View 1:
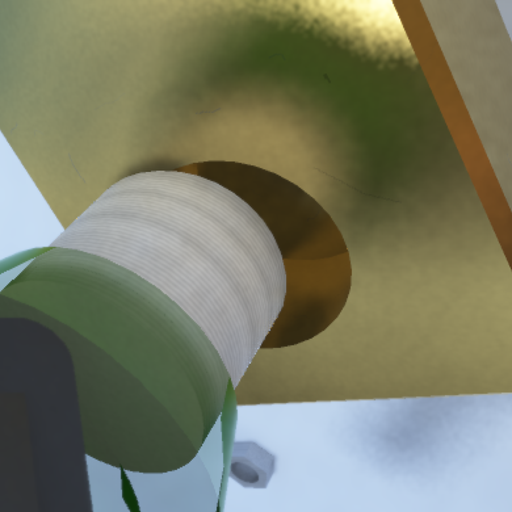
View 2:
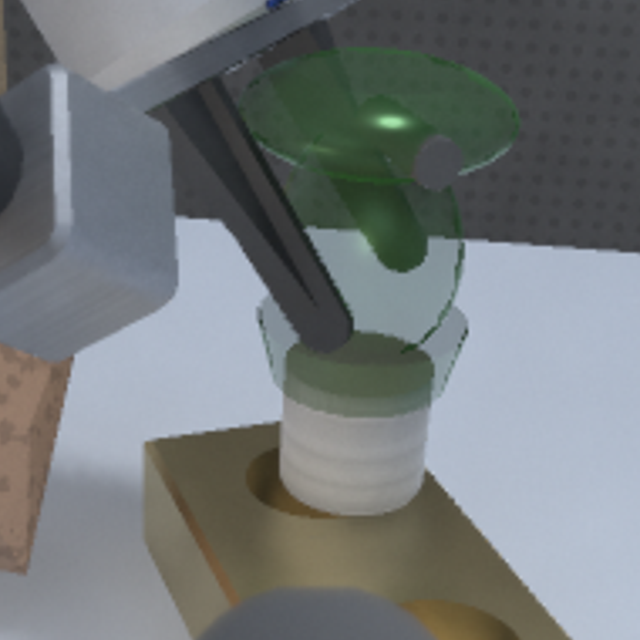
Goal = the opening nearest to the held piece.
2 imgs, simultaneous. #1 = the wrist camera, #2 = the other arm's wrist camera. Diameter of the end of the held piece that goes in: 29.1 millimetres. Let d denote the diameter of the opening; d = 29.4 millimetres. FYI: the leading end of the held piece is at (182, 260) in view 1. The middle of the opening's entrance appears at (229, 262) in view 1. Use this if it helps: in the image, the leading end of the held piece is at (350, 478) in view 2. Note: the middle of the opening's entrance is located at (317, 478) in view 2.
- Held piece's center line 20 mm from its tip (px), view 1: (111, 349)
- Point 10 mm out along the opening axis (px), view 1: (198, 305)
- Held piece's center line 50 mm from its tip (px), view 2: (368, 249)
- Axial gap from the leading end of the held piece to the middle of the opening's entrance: 0 mm
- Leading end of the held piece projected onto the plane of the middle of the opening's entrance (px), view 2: (350, 479)
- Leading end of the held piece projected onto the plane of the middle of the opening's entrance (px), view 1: (182, 259)
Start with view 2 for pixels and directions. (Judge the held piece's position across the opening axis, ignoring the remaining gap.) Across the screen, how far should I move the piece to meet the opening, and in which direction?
7 mm to the left
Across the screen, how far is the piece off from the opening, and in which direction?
7 mm to the right
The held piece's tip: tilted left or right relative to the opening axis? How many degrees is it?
0 deg
